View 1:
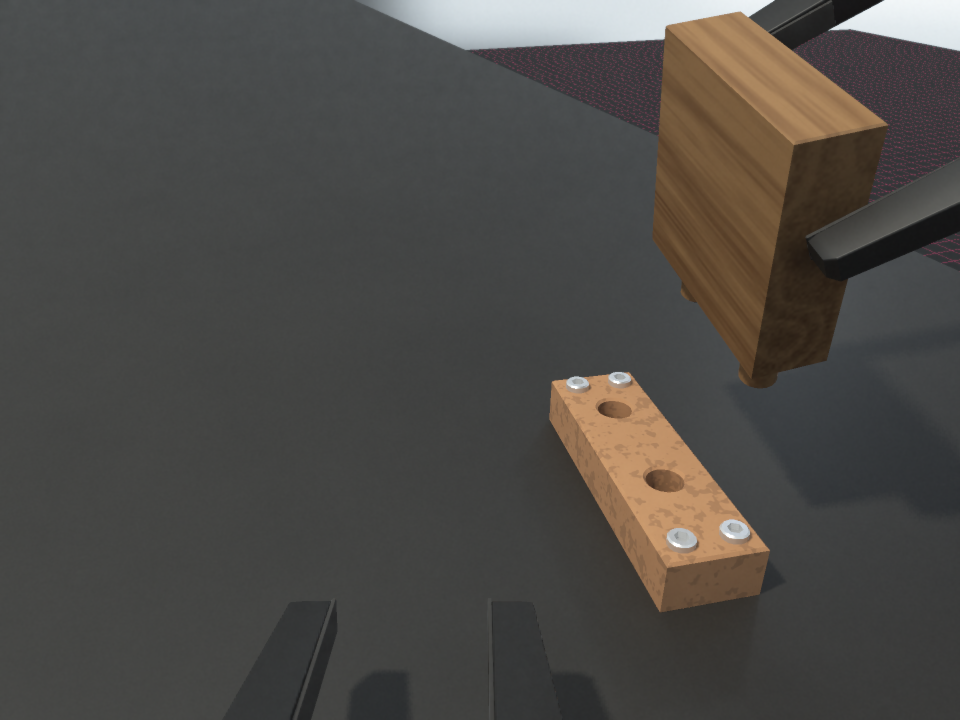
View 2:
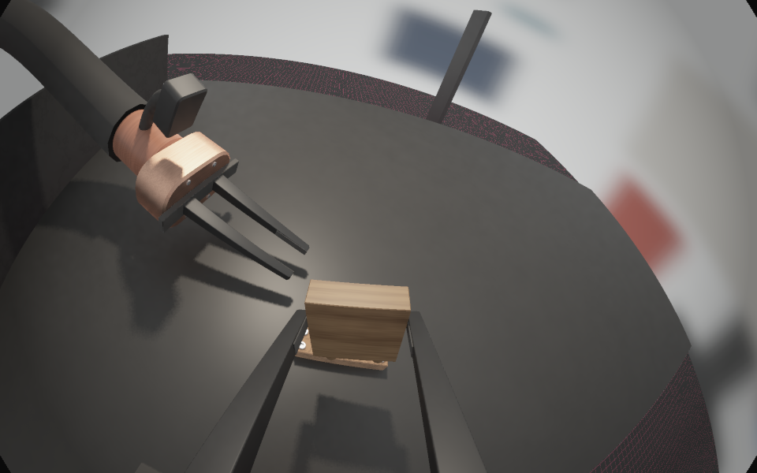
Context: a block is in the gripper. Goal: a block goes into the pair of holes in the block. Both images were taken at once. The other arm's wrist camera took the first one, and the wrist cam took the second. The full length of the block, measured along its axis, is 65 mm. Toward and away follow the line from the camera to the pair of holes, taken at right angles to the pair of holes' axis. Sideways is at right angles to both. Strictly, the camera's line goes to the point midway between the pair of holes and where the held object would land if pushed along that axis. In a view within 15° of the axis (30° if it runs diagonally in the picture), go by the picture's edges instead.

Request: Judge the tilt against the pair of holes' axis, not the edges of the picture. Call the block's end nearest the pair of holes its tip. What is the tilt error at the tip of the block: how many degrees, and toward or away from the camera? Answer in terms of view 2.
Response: 3° toward the camera

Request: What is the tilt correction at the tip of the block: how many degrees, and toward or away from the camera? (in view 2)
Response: 3° away from the camera

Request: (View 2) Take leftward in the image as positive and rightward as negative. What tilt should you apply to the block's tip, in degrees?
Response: 15°

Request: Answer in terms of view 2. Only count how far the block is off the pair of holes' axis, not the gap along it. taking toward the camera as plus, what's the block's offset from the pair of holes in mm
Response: +16.8 mm

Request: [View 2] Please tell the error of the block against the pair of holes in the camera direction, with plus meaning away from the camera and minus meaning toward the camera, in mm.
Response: -16.8 mm

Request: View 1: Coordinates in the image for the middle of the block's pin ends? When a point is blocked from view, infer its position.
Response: (725, 333)

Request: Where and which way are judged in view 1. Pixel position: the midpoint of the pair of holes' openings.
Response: (638, 440)

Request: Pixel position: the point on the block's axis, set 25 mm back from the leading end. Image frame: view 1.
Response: (738, 245)

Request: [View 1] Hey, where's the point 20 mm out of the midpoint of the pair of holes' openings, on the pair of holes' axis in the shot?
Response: (647, 370)

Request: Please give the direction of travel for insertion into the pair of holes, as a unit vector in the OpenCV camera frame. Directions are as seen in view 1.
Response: [-0.02, 0.87, 0.49]

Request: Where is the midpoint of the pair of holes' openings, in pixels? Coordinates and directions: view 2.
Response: (348, 347)

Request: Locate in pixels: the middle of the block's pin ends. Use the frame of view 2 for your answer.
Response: (354, 357)

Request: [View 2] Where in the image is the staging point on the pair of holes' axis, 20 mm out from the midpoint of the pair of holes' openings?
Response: (354, 338)

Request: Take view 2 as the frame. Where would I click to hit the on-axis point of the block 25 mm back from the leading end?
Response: (355, 337)

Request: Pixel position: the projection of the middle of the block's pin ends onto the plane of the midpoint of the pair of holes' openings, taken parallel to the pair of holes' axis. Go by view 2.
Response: (346, 368)

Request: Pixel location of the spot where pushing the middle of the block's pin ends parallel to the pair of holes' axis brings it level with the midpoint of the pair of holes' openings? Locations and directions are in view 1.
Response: (707, 433)
